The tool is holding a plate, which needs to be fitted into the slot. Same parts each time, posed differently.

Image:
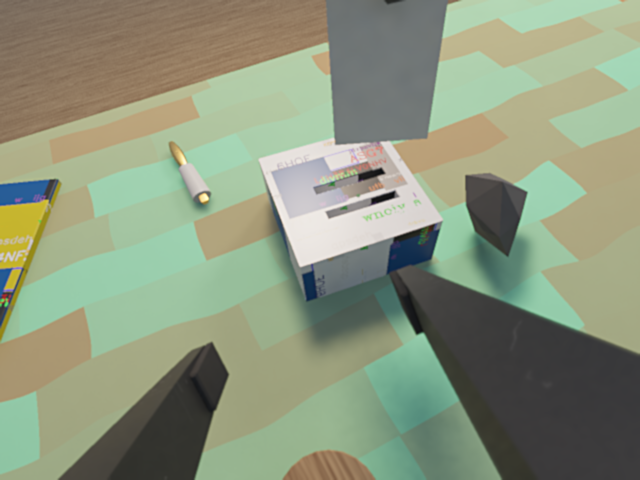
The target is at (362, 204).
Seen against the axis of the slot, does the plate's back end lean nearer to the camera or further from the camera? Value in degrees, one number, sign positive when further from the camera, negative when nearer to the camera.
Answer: +3.0
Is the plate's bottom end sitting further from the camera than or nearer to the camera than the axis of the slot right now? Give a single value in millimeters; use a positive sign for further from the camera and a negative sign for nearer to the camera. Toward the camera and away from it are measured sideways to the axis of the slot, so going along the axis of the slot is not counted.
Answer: -5.7
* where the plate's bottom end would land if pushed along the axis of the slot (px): (374, 213)

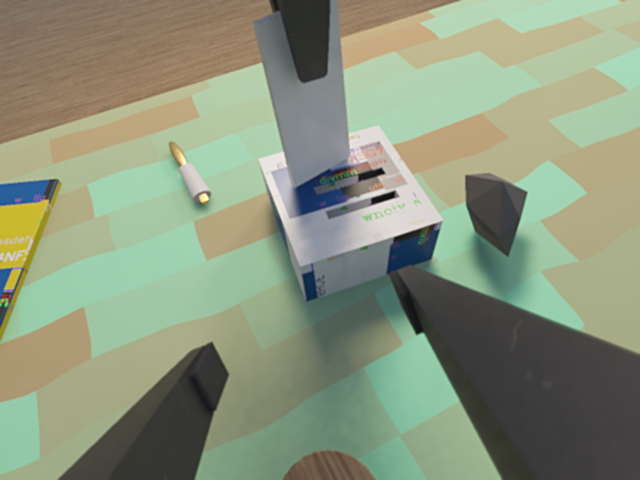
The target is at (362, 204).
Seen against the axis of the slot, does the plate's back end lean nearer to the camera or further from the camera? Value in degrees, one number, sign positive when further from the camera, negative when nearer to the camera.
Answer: +4.2
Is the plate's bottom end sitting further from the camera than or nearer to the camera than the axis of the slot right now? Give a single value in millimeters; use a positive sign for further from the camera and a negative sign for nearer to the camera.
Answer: +23.6
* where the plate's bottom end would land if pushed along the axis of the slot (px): (321, 171)

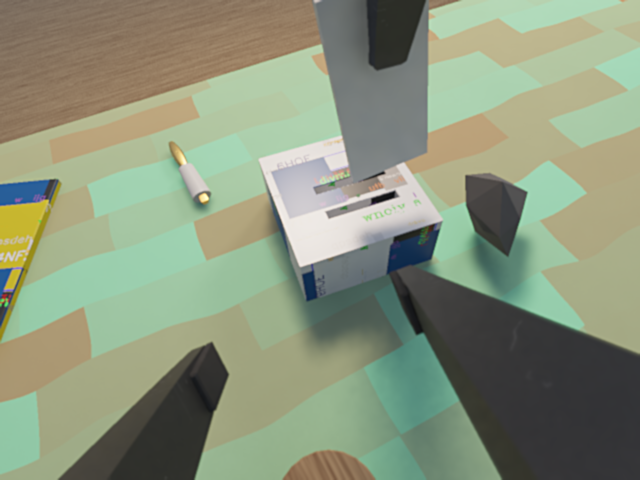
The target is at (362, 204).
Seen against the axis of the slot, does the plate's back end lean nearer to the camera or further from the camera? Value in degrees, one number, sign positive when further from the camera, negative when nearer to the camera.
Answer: -3.8
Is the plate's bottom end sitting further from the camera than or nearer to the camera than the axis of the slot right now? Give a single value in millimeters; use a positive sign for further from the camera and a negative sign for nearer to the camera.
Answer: +4.8
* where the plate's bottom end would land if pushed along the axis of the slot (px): (385, 198)

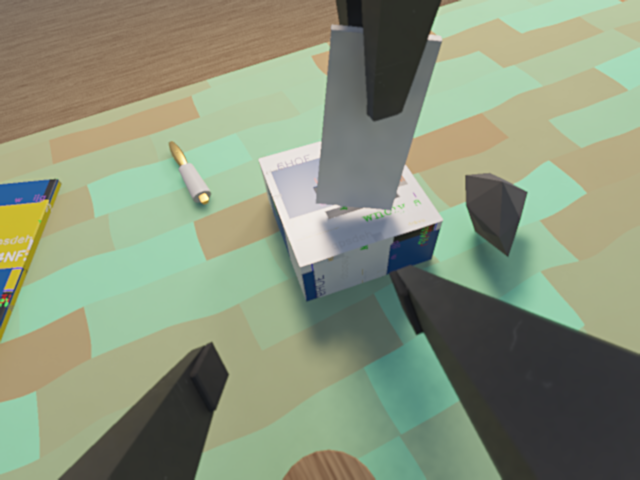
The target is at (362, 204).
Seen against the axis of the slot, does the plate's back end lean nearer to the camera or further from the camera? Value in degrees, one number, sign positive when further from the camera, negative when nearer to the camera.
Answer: +3.1
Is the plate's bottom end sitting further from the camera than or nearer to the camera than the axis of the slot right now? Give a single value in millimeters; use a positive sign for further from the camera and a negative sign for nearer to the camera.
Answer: -5.0
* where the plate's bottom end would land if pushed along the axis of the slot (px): (353, 211)

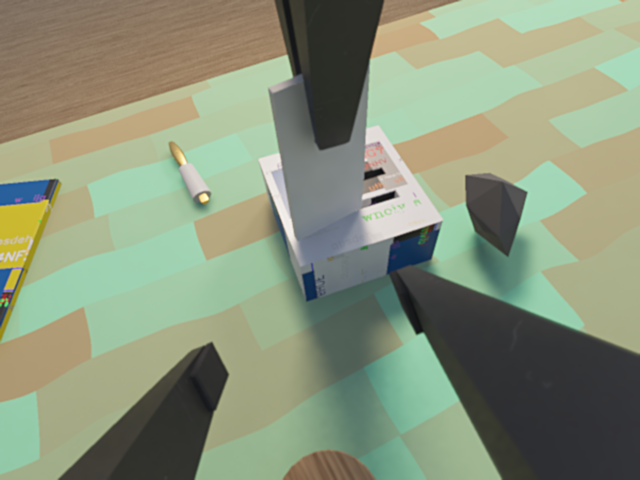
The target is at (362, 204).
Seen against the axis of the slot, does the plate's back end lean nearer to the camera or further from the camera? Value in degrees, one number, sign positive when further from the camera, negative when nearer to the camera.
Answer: -2.0
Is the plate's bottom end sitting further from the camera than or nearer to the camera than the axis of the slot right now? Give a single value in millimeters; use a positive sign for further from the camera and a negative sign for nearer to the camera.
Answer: -11.1
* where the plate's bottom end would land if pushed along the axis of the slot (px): (328, 222)

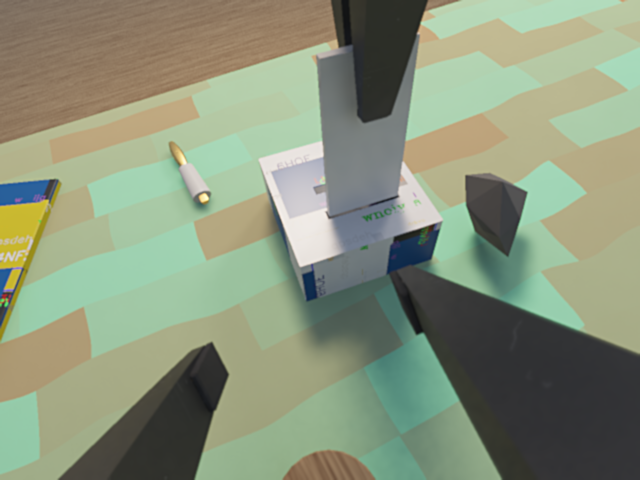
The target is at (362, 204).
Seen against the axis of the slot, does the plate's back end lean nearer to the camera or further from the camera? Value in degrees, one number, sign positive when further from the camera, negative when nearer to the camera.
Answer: 0.0
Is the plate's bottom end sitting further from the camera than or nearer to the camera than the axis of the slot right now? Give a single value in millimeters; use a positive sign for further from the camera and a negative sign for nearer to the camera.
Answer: 0.0
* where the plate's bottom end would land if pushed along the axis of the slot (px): (362, 204)

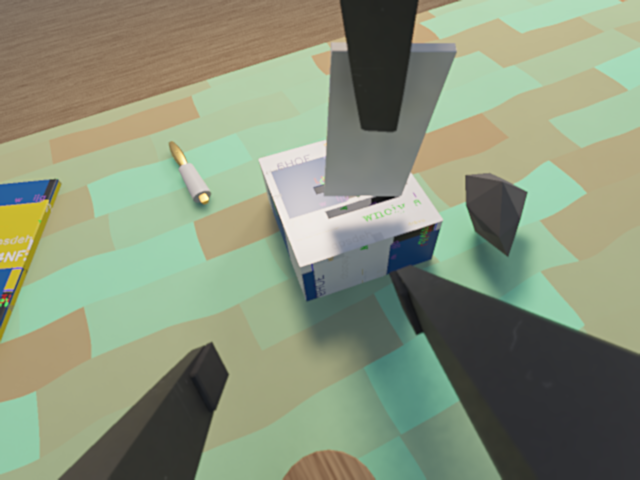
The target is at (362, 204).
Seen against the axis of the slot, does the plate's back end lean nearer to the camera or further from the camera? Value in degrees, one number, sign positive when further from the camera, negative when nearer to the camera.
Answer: -11.1
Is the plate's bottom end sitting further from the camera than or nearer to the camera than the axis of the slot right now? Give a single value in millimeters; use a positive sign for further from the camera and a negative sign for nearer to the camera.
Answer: -3.6
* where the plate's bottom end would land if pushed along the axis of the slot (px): (362, 209)
